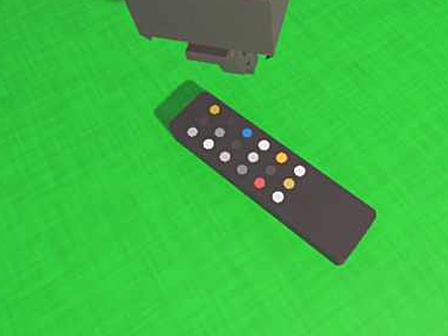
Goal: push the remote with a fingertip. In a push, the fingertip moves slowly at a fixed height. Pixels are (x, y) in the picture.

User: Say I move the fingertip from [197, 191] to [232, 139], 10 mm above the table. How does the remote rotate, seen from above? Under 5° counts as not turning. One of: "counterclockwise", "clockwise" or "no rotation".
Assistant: clockwise
